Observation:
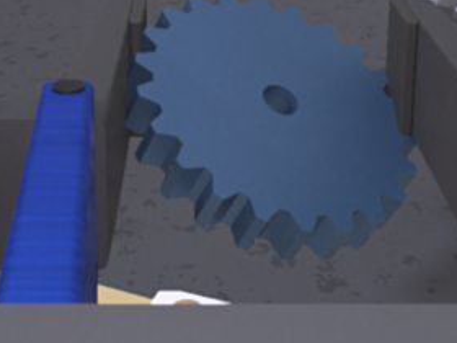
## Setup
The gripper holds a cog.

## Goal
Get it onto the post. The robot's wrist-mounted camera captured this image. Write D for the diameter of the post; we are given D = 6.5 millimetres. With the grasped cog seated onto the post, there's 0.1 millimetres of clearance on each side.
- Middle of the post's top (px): (186, 309)
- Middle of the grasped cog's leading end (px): (262, 129)
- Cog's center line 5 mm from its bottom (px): (273, 111)
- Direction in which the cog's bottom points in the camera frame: [-0.35, 0.71, 0.60]
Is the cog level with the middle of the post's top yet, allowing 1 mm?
No
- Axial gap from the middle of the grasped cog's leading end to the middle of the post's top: 35 mm
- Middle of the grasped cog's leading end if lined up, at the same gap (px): (186, 138)
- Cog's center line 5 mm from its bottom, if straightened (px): (262, 103)
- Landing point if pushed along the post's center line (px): (258, 297)
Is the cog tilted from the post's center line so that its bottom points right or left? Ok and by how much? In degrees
Left, 21°
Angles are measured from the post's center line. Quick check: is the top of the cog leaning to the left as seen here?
No.
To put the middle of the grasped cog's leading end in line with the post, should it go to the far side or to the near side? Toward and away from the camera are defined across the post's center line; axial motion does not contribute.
Near side
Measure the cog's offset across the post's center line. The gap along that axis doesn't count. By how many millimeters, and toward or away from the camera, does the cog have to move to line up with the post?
4 mm toward the camera.
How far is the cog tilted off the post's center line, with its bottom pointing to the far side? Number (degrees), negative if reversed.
22
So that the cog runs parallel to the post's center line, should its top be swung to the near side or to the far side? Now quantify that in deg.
Far side, 22°
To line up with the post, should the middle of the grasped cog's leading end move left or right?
Left
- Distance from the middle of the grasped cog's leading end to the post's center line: 14 mm
